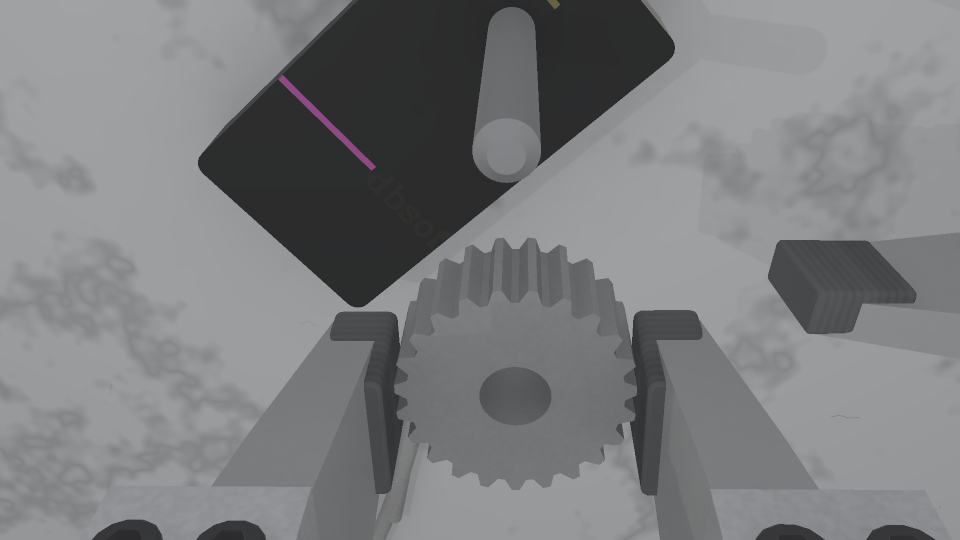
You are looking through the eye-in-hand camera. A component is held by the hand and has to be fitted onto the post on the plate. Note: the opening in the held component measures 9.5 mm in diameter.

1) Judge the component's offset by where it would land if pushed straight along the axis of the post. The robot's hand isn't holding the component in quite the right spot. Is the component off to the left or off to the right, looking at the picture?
It's off to the right.
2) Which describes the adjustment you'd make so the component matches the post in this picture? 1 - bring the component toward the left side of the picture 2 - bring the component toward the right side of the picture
1
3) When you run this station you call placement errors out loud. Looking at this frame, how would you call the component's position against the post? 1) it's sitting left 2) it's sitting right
2
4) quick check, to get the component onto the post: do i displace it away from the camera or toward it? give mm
toward the camera, 27.8 mm
